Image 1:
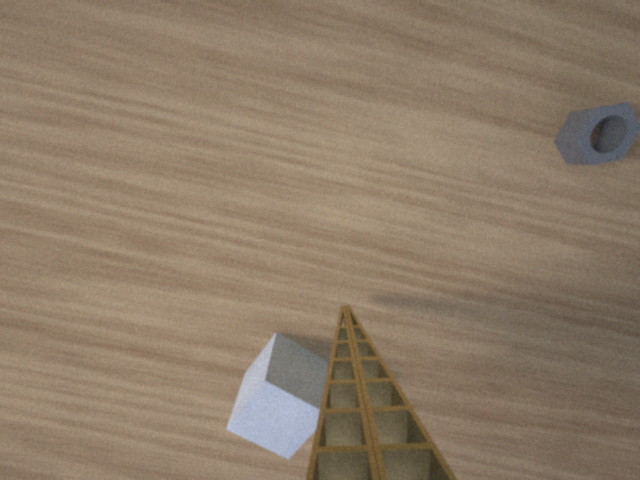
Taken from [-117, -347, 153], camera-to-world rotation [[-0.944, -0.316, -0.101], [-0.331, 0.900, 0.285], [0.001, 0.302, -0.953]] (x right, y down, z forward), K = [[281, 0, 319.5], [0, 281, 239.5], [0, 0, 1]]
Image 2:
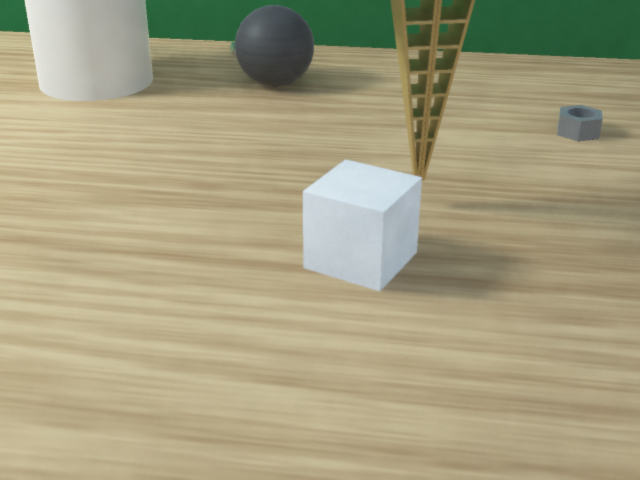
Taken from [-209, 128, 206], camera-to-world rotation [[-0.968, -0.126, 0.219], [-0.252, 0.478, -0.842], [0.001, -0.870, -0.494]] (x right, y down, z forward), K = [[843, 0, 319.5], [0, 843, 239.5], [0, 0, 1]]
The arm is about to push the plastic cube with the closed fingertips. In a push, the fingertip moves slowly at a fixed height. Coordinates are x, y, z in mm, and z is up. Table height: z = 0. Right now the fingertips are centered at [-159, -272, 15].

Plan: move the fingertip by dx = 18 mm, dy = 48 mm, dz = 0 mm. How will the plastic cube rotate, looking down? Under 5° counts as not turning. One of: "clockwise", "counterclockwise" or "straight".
counterclockwise

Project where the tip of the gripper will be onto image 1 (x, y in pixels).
[288, 366]
